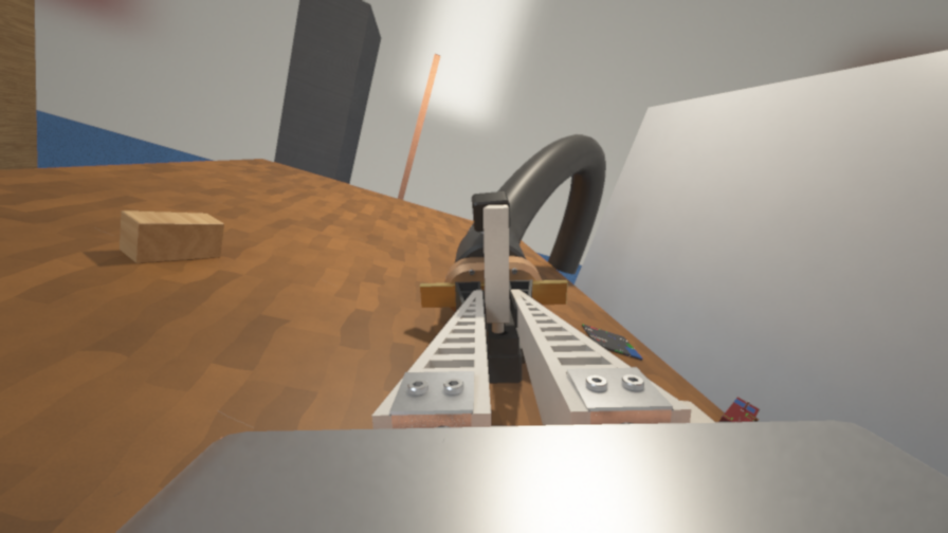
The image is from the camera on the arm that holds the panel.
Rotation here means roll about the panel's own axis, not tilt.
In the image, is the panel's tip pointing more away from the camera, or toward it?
Away
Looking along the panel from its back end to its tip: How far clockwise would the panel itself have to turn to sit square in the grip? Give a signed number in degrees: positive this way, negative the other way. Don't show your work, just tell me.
-4
